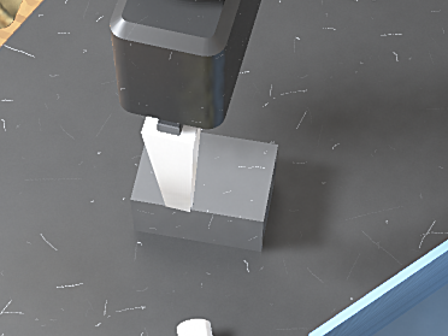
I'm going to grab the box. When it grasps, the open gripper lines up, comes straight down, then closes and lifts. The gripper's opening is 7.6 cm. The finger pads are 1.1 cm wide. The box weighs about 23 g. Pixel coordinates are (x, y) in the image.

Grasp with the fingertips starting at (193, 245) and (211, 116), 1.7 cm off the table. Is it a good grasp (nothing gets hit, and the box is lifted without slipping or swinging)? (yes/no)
yes
